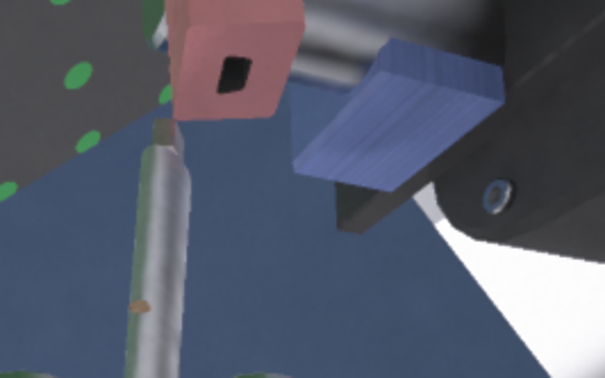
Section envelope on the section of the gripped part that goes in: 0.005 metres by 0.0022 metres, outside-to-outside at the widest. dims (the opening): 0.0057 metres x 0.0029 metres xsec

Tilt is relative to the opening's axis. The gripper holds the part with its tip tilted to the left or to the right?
The tip is tilted to the right.

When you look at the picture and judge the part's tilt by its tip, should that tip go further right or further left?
The tip should go further left.

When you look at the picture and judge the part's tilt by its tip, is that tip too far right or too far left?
The tip is too far right.

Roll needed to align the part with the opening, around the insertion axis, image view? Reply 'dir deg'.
cw 21

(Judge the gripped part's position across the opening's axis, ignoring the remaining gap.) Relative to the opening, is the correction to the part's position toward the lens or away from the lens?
Toward the lens

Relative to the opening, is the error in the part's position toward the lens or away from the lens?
Away from the lens

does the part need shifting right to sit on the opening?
yes

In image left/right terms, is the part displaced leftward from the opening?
Yes

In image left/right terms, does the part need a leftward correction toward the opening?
No

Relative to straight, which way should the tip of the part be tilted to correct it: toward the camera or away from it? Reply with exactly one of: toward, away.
toward
